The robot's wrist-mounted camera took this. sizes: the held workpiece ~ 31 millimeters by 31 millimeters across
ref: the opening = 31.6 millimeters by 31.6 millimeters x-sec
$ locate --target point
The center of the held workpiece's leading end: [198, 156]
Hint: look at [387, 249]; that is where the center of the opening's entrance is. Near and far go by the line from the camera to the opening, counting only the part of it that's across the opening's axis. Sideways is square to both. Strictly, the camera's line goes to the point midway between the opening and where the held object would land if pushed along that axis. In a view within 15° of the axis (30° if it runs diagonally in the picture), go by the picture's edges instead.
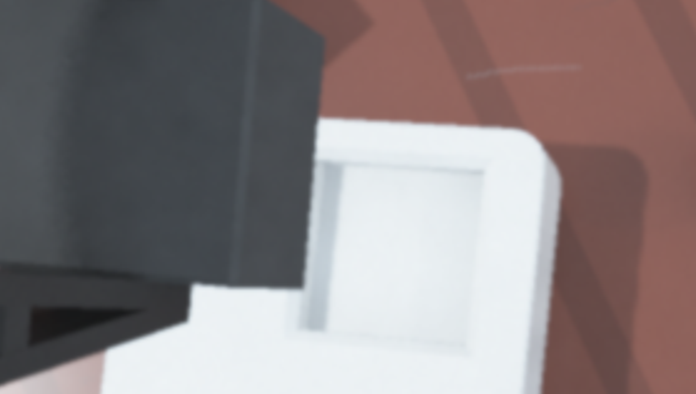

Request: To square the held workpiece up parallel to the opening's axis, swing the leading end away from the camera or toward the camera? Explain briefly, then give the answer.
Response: Leading end at [198, 156]
20 mm back along its center line: [134, 139]
If it were straight, that would be at [130, 122]
The difference has a component of 10.4 px toward the camera
At about 8.09 px/mm, that's 10.4 / 8.09 = 1.3 mm
Its tail end leans asin(1.3 / 20) = 4° that way, so its leading end points away from the camera
Answer: toward

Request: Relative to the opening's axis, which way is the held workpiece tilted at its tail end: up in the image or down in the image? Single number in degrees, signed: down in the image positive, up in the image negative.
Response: 4

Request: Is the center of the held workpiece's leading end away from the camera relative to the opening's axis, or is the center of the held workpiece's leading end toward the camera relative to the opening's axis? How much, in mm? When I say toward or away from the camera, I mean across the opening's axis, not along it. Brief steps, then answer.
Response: Leading end at [198, 156], opening at [387, 249]
Gap along the axis ≈ 77.0 mm
Pushed straight in, it lands at [361, 238]
Its miss has a component of 27.8 px away from the camera
Scale that way ≈ 5.34 px/mm
Offset = 27.8 / 5.34 = 5.2 mm
Answer: 5.2 mm away

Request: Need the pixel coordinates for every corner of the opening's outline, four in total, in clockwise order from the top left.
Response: [313, 157], [483, 167], [464, 345], [293, 329]

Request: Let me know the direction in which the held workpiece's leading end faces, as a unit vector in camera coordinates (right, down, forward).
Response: [0.24, 0.00, 0.97]

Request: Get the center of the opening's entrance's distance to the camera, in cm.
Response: 24.5 cm

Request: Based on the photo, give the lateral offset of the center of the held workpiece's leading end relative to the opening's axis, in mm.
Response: 5.2
